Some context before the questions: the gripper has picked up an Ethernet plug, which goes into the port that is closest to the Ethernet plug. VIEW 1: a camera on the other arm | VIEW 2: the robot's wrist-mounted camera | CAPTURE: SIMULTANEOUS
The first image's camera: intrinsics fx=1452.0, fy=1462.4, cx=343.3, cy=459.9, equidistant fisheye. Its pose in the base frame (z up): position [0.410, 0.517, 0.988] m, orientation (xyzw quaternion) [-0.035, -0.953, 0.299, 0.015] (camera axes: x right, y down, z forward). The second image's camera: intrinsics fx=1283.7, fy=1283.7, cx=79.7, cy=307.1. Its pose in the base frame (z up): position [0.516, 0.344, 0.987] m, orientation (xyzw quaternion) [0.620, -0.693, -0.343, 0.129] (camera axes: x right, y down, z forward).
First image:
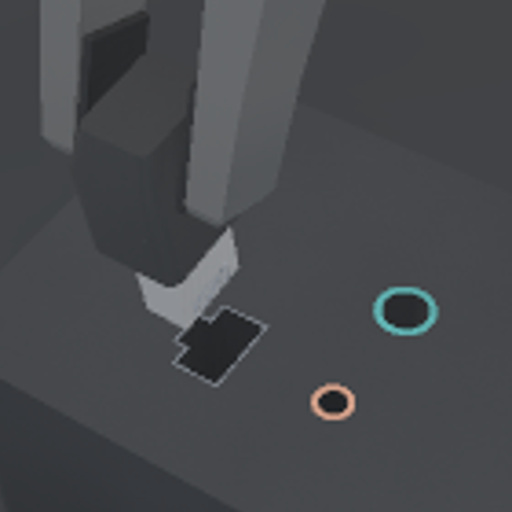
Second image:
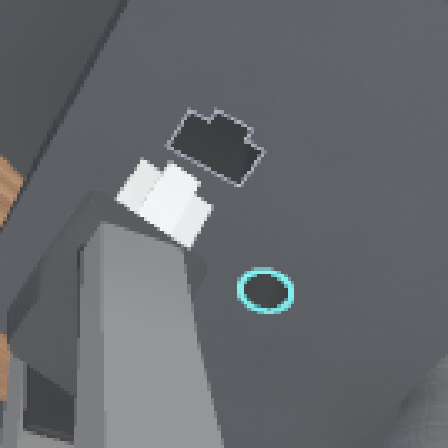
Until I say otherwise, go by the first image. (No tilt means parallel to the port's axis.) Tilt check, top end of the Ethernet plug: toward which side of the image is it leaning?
Left

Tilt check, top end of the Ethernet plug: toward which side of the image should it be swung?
Right

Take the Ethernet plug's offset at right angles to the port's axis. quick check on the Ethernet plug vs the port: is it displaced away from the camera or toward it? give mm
toward the camera, 3.4 mm

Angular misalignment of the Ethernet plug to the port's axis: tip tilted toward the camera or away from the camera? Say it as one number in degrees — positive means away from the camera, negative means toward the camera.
6

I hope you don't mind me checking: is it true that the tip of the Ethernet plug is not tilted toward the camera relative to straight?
Yes

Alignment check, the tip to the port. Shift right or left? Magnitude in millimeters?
2.9 mm right

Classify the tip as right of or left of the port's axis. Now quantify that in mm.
2.9 mm left

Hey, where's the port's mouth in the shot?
[220, 345]

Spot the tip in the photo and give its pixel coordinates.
[193, 288]

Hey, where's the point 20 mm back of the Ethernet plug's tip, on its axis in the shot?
[169, 194]

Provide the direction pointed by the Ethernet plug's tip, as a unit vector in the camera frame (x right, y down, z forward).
[0.06, 0.47, 0.88]

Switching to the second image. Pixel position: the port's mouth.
[215, 148]

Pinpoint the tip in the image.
[167, 197]

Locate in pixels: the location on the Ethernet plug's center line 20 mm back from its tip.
[117, 277]

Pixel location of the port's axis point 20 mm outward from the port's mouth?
[190, 228]

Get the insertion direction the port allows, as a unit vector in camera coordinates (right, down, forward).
[0.25, -0.64, 0.73]

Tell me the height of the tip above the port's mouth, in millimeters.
16.3

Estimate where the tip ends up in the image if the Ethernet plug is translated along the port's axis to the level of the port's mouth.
[188, 134]

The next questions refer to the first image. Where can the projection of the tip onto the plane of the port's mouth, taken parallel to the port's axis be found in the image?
[202, 366]

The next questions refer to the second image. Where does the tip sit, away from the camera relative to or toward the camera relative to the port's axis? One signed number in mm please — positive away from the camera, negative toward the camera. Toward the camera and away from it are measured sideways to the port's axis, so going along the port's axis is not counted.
-1.0

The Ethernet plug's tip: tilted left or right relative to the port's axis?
right
